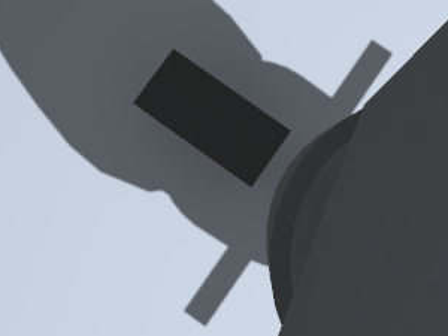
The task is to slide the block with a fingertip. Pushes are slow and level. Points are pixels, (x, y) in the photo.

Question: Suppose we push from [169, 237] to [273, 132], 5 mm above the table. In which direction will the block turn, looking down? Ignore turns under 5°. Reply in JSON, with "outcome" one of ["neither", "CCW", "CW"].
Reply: {"outcome": "CCW"}
